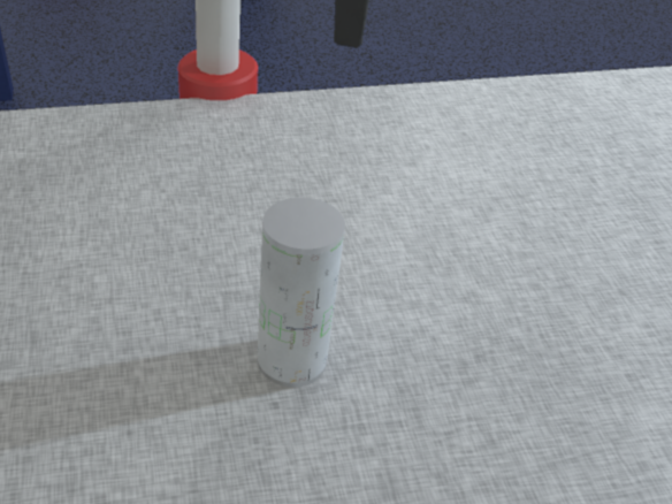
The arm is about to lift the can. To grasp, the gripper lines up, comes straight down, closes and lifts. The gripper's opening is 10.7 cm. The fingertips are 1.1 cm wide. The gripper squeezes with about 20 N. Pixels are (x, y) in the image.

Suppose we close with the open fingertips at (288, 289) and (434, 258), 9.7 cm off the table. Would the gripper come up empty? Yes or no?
Yes
